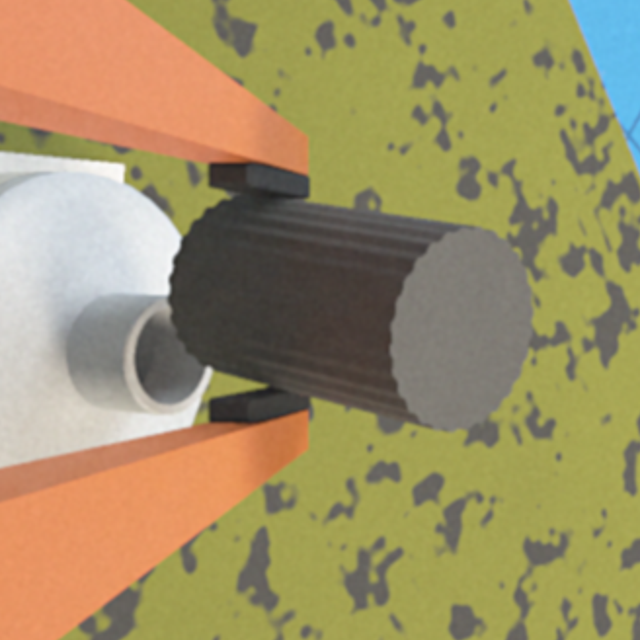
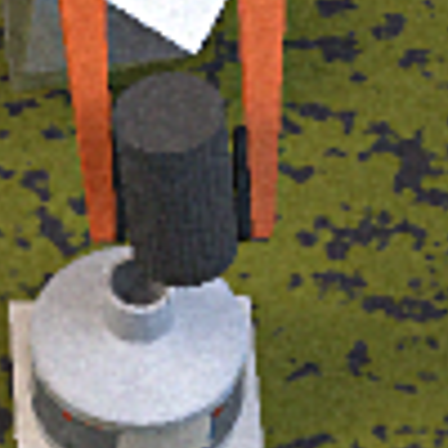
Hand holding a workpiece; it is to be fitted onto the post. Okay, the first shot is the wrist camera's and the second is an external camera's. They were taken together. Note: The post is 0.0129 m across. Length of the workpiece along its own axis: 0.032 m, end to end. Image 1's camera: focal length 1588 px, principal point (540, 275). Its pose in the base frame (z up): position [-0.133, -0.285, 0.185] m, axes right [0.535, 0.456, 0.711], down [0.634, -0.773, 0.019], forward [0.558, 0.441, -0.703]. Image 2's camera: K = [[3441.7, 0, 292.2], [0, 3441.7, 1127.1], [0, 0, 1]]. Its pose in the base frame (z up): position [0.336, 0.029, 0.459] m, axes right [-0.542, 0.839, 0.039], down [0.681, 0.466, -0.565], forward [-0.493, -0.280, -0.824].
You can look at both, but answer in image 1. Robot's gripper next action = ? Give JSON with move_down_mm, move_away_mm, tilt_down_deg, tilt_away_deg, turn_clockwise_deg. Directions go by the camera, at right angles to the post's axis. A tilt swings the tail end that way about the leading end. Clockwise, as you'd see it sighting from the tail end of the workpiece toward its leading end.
{"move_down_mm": 7.9, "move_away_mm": 0.0, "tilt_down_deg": -6, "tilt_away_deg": 6, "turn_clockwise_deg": 0}
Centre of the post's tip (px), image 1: (172, 355)
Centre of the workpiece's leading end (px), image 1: (242, 284)
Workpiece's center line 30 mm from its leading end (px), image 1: (450, 326)
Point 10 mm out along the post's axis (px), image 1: (239, 360)
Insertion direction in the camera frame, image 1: [-0.83, -0.02, 0.56]
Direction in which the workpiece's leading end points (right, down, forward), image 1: [-0.76, -0.13, 0.64]
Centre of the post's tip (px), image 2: (139, 282)
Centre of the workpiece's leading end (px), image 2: (185, 247)
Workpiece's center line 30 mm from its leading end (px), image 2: (169, 120)
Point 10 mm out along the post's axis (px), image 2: (140, 246)
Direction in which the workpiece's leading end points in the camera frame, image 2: [0.06, 0.49, 0.87]
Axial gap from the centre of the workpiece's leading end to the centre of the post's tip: 10 mm
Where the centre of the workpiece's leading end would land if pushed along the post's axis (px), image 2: (183, 282)
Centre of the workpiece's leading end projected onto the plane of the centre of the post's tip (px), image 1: (176, 281)
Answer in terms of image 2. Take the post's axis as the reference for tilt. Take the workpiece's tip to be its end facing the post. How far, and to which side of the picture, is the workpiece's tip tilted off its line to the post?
7° to the right
